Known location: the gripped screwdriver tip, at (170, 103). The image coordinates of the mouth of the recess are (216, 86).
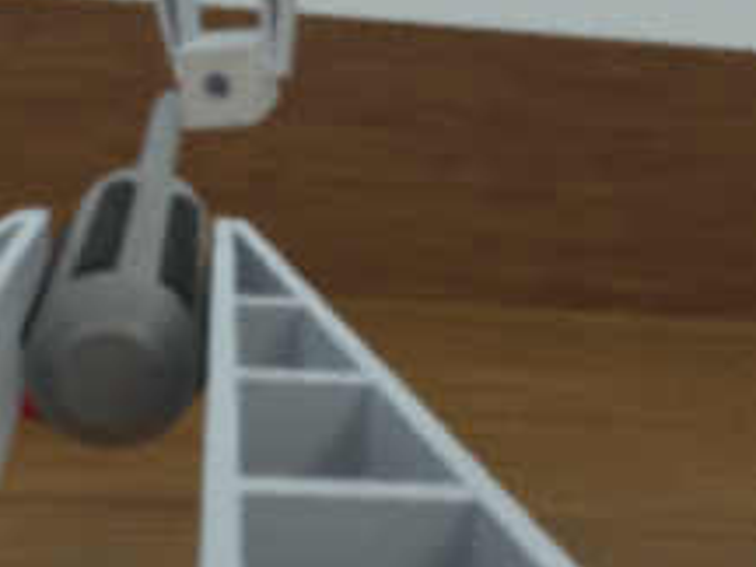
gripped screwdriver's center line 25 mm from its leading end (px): (162, 140)
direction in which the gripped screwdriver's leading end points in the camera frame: [-0.03, -0.13, 0.99]
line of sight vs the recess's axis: 13°
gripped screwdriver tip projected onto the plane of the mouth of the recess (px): (206, 75)
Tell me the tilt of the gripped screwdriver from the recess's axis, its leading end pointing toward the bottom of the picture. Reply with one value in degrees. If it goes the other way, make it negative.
-2
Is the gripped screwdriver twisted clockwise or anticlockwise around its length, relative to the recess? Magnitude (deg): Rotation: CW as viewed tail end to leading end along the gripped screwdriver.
Unclear from this view: somewhere between 16° clockwise and 17° anticlockwise. I'd look again from closer, or from another side.
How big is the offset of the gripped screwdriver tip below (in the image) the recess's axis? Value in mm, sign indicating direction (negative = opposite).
-2
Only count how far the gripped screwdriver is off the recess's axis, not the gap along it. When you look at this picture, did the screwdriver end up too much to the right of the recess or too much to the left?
left
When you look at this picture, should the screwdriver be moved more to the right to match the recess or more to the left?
right
